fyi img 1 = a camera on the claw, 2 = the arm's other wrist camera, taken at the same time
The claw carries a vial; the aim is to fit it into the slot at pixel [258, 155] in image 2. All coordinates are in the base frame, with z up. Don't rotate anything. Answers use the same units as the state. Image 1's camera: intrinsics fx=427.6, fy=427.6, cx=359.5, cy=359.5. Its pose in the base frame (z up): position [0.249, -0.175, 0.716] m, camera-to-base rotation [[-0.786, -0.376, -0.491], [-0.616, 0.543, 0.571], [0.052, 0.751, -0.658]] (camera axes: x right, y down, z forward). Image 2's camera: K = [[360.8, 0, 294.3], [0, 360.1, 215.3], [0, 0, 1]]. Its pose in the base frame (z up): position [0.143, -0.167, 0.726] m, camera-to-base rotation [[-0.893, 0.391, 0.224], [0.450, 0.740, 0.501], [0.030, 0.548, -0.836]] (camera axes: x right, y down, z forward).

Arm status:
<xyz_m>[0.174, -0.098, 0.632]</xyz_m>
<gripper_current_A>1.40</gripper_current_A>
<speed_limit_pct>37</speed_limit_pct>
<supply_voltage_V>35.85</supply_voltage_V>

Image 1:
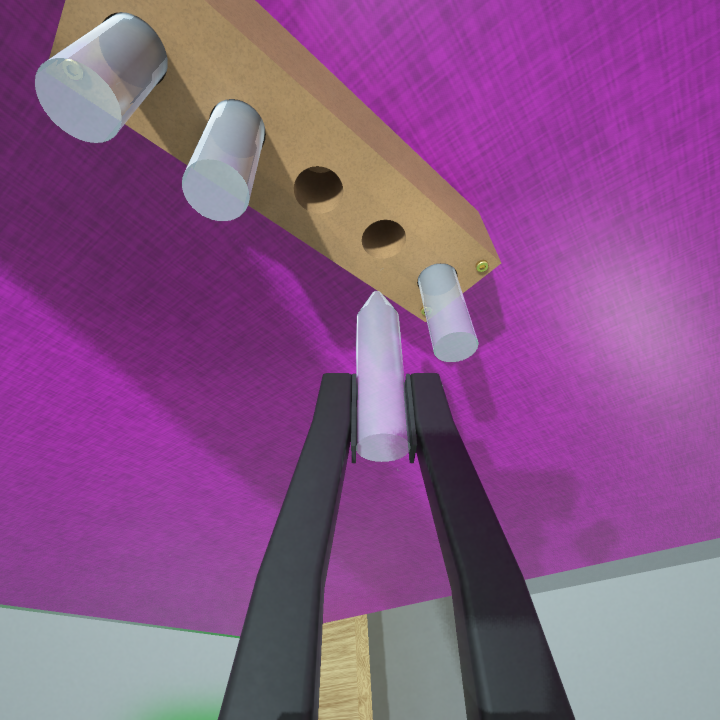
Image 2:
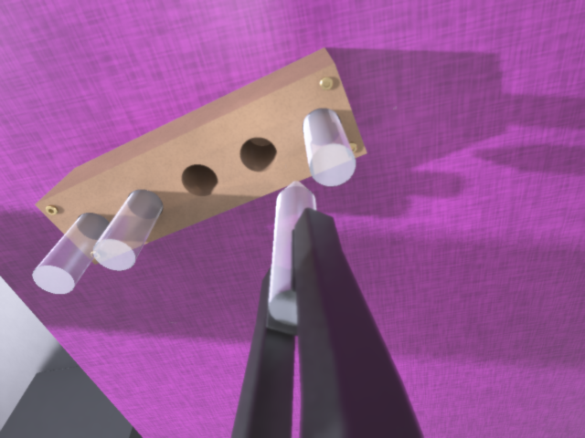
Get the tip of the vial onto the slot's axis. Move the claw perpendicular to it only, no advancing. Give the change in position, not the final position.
[0.010, -0.017, 0.000]
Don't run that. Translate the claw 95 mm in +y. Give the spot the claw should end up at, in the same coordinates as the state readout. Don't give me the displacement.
[0.174, -0.003, 0.632]
